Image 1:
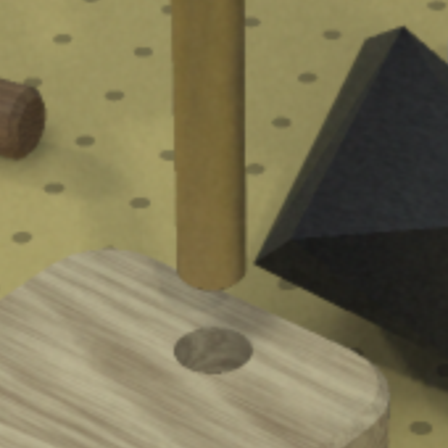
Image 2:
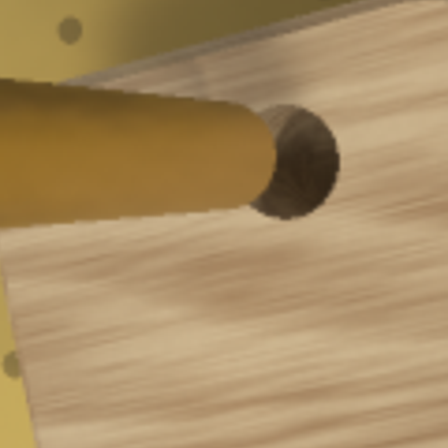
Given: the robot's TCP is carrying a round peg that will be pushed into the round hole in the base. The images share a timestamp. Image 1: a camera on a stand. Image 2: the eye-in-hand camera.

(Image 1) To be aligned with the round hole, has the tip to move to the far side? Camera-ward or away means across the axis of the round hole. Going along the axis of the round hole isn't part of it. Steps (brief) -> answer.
Image 1: tip at [211, 275], round hole at [213, 350]
Image 2: tip at [228, 155], round hole at [284, 162]
Let g be the gap along the axis, d the offset away from image 1's camera, and s the offset to the right in image 1
s ≈ 0.0 mm
In image 1 it looks 10.1 mm out along the axis: 0.81 g + 0.59 d = 10.1
In image 2 it looks -0.6 mm across the axis (down is positive): -0.61 d - 0.79 s = -0.6
Solving: g = 11.8 mm, d = 1.0 mm
Answer: No
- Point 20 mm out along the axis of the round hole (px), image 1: [210, 227]
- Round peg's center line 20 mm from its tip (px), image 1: [209, 147]
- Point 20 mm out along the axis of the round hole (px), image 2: [197, 163]
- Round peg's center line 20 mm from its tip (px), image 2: [122, 154]
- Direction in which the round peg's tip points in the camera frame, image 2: [0.24, 0.01, 0.97]
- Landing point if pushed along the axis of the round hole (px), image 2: [276, 155]
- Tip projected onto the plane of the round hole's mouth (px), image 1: [213, 346]
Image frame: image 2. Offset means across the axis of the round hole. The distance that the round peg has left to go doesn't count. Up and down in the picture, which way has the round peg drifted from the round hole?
Up
